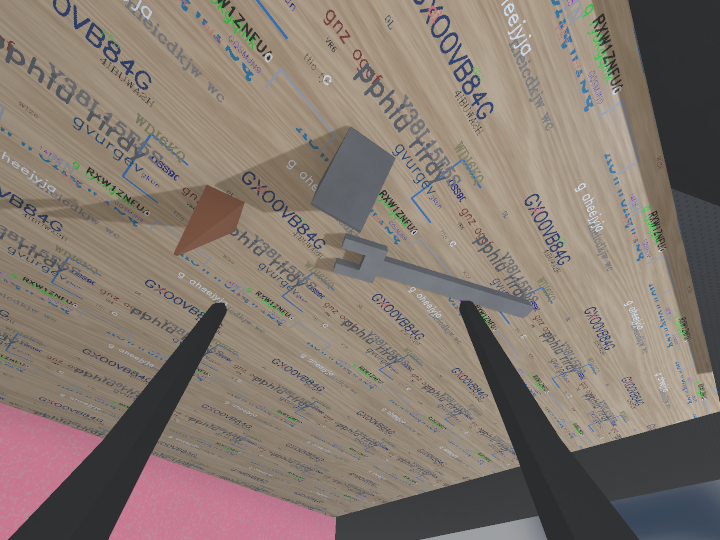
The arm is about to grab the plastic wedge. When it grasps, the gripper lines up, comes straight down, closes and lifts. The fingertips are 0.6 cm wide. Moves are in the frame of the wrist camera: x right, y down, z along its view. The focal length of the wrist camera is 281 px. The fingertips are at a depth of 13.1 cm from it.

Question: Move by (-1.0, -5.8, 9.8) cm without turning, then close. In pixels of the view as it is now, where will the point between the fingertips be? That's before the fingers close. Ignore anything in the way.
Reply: (337, 218)

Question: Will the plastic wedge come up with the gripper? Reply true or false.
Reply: false

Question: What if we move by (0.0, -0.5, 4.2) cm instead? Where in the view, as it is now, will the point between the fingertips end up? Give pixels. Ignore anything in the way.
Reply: (346, 288)

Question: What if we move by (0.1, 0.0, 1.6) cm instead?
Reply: (345, 301)

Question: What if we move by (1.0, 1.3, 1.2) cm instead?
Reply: (362, 327)

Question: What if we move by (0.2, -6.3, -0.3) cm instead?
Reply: (347, 166)
